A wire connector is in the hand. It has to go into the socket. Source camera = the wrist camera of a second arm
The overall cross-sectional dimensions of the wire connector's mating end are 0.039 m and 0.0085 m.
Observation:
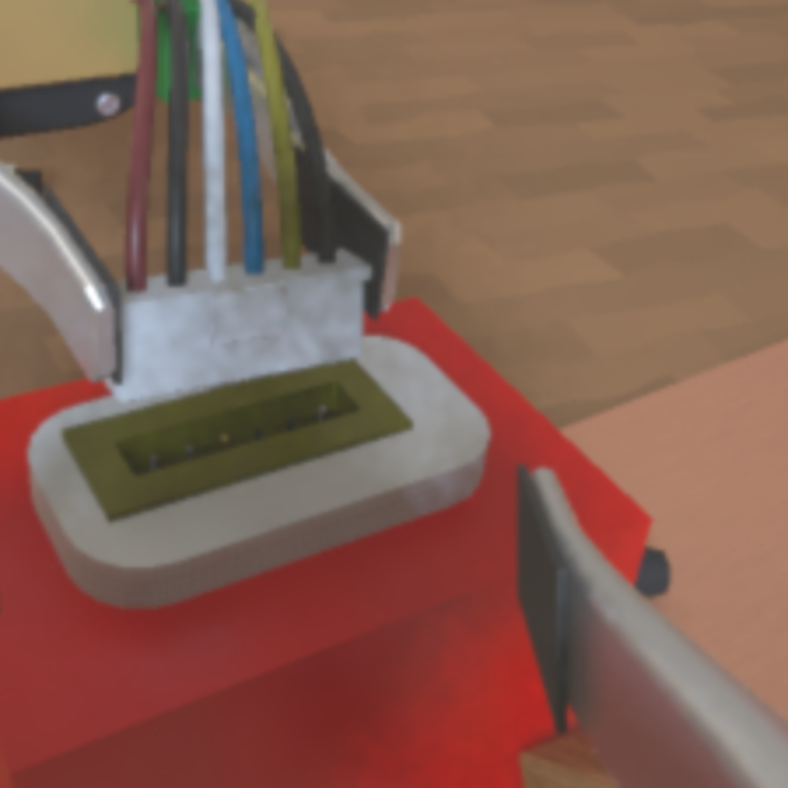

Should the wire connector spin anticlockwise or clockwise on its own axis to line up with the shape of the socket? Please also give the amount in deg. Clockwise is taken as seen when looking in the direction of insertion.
Anticlockwise, 3.1°
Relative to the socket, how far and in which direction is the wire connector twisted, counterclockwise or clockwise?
It's twisted 3.1° clockwise.
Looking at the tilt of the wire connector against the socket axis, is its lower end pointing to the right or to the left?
Right
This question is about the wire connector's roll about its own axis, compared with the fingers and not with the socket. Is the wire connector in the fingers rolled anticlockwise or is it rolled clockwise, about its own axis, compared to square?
Clockwise
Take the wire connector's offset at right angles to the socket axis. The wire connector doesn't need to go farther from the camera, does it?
Yes, it does.
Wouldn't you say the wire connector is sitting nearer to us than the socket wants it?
Yes
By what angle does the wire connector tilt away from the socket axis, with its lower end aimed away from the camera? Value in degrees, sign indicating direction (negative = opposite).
-11.7
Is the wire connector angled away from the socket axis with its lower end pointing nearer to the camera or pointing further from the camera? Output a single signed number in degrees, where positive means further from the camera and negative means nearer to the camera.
-11.7
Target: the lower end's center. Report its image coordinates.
[237, 368]
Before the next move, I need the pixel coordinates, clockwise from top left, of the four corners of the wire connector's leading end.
[102, 380], [339, 337], [363, 357], [119, 404]
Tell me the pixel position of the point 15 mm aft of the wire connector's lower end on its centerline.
[235, 275]
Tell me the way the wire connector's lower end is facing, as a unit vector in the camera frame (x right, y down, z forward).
[-0.03, 0.93, 0.37]
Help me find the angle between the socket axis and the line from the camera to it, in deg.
51.2°
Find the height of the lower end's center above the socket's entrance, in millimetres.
13.4 mm
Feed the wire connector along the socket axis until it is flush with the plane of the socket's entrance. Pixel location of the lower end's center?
[234, 437]
